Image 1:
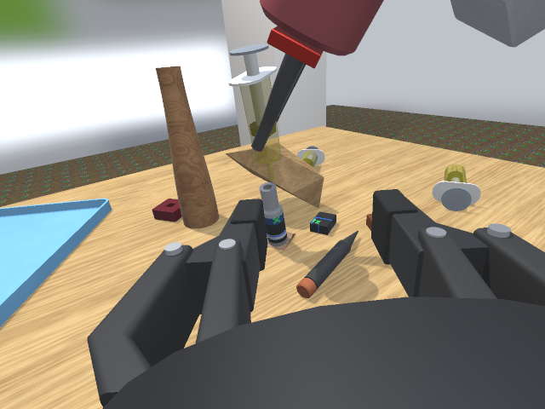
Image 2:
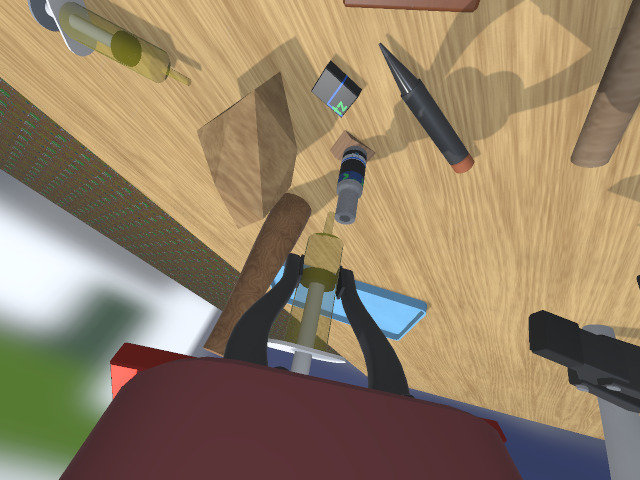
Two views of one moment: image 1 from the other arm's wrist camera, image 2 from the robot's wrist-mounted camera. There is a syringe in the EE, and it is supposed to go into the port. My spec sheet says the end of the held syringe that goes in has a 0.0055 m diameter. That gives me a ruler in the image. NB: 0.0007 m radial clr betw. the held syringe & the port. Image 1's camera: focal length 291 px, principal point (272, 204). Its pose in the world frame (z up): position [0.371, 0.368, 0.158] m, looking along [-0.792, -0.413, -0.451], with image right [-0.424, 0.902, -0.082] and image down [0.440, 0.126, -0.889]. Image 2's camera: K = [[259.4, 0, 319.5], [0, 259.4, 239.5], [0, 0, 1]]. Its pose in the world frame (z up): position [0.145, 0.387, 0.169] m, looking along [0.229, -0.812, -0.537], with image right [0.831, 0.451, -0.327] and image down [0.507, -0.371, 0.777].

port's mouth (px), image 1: (267, 187)
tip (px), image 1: (272, 179)
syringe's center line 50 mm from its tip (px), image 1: (261, 118)
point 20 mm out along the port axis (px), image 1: (263, 164)
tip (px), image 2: (331, 213)
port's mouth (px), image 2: (344, 218)
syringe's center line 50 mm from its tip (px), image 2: (315, 292)
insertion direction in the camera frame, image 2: [0.18, -0.85, 0.49]
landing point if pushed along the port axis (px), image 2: (331, 212)
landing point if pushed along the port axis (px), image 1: (272, 180)
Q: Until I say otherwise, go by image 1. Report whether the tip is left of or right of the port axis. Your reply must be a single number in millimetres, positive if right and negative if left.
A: 4.7
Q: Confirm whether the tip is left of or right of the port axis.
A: right
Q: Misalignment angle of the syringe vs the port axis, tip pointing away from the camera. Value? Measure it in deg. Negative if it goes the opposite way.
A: 0
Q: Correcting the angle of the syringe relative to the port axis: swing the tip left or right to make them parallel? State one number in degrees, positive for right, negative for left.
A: 0
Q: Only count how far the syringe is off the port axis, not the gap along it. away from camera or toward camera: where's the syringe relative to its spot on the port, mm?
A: away from camera, 8.2 mm
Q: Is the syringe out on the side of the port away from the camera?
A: Yes
